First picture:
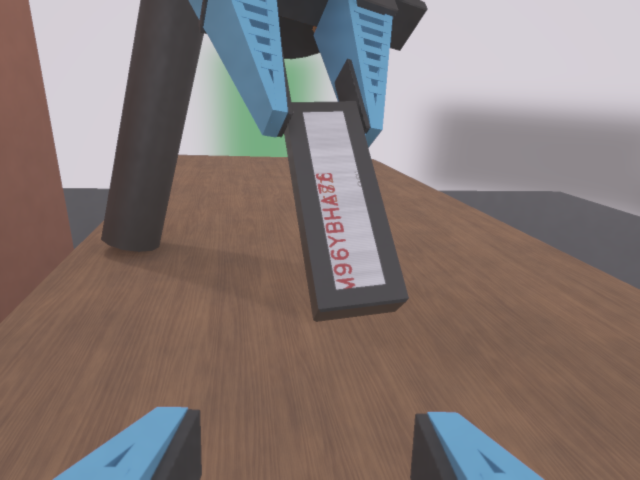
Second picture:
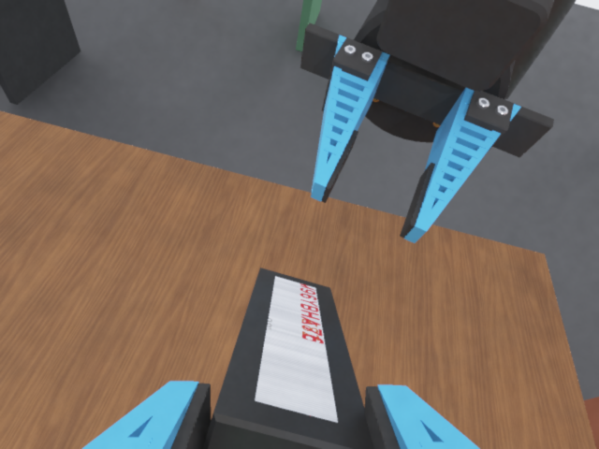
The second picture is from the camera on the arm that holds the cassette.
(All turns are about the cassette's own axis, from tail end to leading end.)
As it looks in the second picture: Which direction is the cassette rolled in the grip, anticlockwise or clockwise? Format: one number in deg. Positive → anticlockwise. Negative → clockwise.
-15

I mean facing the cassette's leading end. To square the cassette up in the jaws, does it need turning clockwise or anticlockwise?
clockwise

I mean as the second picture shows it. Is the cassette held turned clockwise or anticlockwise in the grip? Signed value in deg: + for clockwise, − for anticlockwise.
15

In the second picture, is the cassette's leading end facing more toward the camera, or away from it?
away

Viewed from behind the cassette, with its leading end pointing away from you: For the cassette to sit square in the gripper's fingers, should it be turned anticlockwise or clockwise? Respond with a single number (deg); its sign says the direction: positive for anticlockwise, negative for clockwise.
15
